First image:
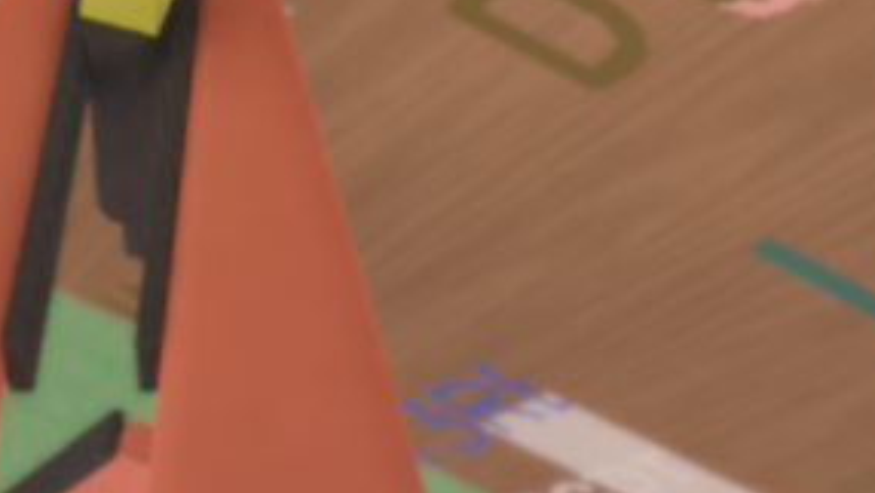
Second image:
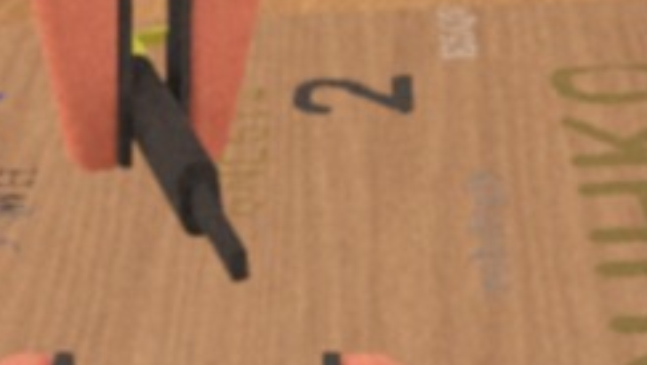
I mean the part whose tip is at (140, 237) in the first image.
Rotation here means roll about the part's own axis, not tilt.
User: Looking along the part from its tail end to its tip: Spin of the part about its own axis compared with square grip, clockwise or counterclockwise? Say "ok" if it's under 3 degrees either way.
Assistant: Clockwise

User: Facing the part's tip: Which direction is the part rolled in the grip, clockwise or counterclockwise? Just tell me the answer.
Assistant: Counterclockwise
